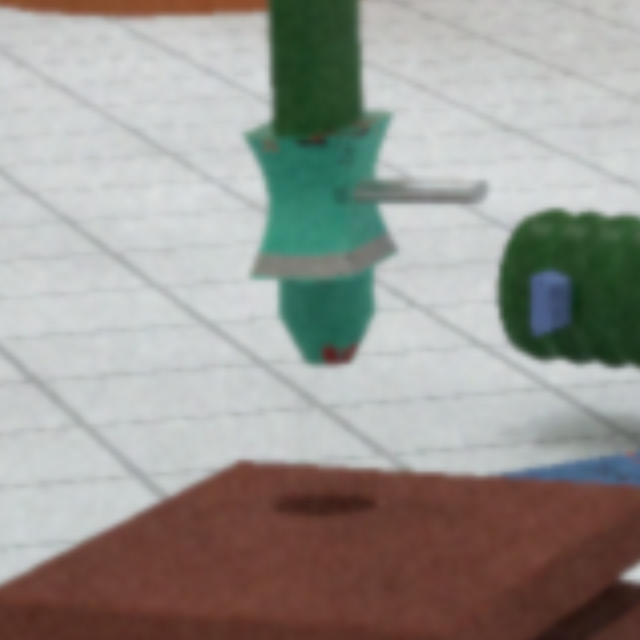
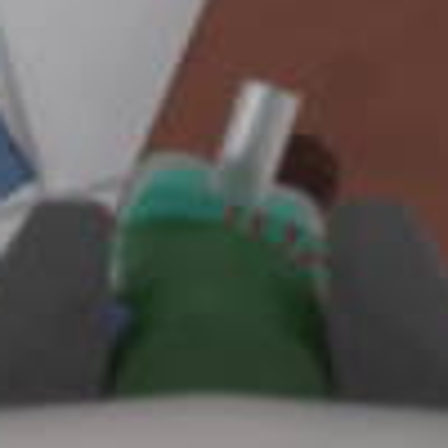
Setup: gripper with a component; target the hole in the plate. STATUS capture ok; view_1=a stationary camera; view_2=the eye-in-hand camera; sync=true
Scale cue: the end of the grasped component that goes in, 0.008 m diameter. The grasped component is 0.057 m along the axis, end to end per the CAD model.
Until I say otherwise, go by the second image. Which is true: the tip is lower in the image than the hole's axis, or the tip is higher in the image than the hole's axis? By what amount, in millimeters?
1 mm higher
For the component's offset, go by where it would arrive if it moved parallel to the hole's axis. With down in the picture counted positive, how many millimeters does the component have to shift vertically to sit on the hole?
1 mm
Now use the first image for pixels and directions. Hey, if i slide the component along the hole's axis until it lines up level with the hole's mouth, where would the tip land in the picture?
(332, 484)
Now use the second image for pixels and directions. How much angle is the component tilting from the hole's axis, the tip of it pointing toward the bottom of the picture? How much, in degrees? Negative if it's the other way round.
-1
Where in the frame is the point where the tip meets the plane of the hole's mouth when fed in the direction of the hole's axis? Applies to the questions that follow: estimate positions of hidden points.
(220, 172)
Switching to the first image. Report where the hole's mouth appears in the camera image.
(325, 502)
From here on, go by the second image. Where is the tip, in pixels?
(221, 198)
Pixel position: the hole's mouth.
(292, 179)
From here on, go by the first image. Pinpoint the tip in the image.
(329, 361)
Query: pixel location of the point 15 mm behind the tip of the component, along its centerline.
(321, 182)
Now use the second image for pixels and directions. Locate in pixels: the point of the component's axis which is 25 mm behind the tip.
(220, 277)
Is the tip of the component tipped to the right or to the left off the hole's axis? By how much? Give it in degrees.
0°
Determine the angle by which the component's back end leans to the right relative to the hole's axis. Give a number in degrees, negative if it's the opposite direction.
0
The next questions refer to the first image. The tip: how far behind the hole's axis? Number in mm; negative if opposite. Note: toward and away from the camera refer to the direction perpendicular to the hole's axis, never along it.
7
